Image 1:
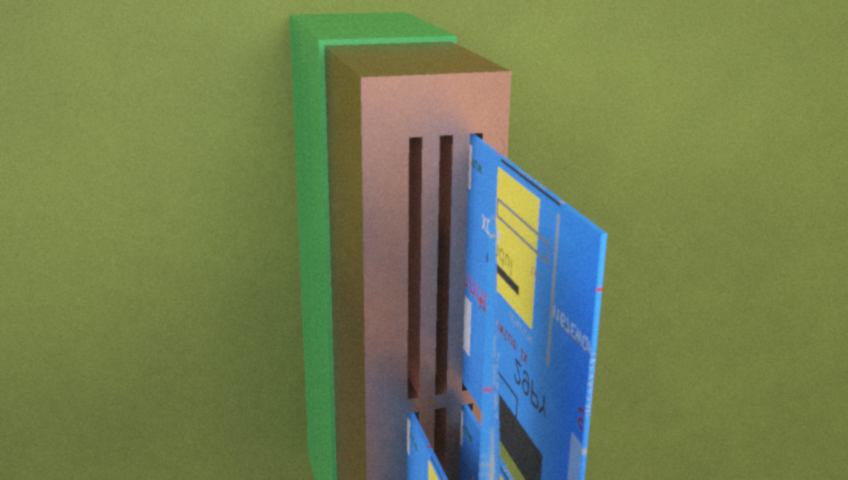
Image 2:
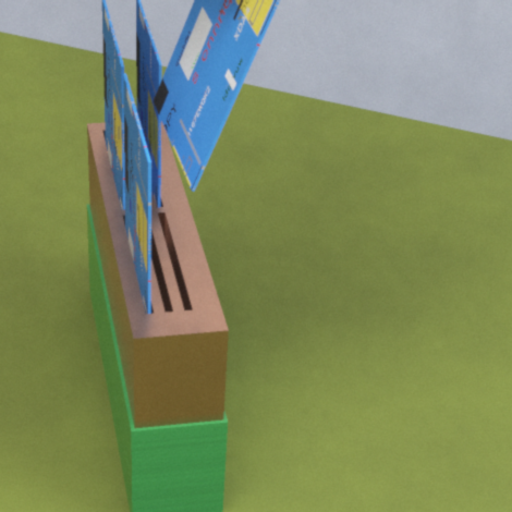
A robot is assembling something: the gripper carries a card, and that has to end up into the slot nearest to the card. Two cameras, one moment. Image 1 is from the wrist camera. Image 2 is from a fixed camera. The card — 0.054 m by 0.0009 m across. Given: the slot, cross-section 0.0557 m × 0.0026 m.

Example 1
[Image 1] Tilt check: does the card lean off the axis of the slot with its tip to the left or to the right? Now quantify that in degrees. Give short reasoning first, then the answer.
Tip at x=495, y=379
20 mm back along its center line: x=494, y=460
If it were straight, that would be at x=549, y=455
The difference has a component of 51.9 px to the left
At about 7.15 px/mm, that's 51.9 / 7.15 = 7.3 mm
Its rear end leans asin(7.3 / 20) = 21° that way, so its tip points to the right
Answer: Right, 21 degrees
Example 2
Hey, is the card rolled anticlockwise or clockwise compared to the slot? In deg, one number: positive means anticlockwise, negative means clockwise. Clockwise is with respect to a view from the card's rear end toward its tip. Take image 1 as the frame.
3
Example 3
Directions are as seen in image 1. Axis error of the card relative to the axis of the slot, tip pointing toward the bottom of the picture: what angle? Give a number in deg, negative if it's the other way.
0
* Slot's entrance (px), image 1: x=414, y=275
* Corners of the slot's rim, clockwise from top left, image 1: x=408, y=137, x=422, y=136, x=419, y=397, x=407, y=399
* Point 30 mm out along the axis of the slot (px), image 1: x=464, y=347
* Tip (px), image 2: x=172, y=144
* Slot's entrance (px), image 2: x=174, y=258
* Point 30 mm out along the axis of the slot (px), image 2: x=175, y=177
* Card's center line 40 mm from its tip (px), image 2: x=224, y=21
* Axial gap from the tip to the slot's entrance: 41.4 mm
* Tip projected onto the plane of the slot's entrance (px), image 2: x=170, y=259
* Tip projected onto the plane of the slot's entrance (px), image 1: x=420, y=273
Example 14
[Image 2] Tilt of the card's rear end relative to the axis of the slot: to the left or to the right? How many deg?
Right, 21 degrees
